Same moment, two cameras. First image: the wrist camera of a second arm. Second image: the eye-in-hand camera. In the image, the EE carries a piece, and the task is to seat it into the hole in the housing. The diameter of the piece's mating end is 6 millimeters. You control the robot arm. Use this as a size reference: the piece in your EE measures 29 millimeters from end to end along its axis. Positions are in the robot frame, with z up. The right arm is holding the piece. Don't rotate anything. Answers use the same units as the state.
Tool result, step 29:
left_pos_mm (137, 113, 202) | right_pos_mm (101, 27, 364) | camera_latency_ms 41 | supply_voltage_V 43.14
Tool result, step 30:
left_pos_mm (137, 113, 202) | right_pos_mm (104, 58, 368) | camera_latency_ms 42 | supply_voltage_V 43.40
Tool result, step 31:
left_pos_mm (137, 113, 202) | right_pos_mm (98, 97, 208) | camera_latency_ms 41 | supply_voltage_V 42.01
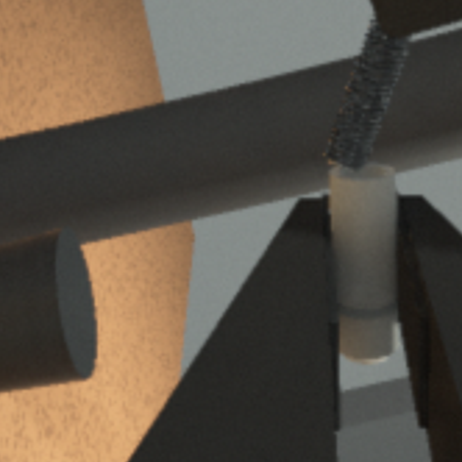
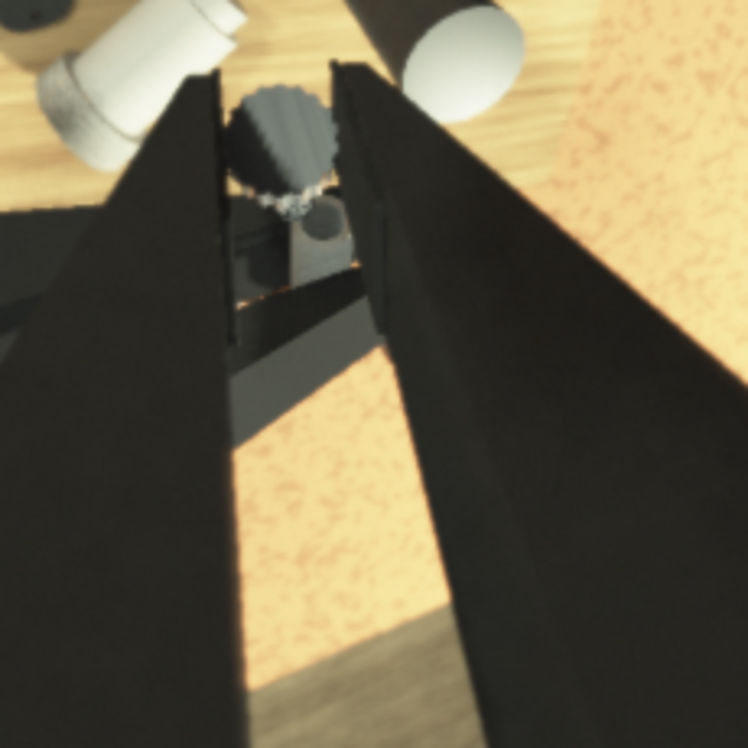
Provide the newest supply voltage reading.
42.01 V
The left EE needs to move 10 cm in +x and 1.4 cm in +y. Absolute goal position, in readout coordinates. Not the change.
(237, 127, 202)
